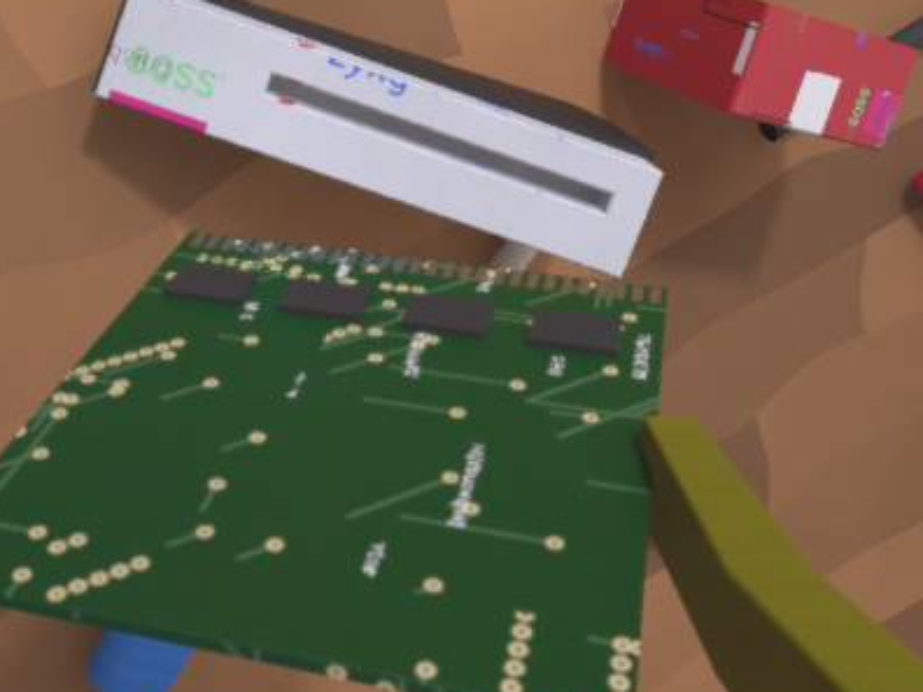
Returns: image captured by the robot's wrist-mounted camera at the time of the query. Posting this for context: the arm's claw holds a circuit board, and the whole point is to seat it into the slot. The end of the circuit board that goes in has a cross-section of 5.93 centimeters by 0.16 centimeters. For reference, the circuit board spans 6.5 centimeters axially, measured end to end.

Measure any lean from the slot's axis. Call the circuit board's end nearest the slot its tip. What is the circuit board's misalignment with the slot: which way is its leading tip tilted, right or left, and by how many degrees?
Right, 18.1 degrees
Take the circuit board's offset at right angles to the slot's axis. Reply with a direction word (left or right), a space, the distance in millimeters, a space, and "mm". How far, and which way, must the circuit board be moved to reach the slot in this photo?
right 10.2 mm
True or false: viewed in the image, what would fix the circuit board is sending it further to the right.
True
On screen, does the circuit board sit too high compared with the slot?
No
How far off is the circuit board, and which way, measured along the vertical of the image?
3.1 mm toward the bottom
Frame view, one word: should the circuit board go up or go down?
up
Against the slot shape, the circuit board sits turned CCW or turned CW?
CCW
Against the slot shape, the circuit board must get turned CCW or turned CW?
CW
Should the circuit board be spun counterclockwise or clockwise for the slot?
Clockwise
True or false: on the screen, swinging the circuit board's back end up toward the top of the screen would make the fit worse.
False
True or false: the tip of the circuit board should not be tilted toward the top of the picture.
True
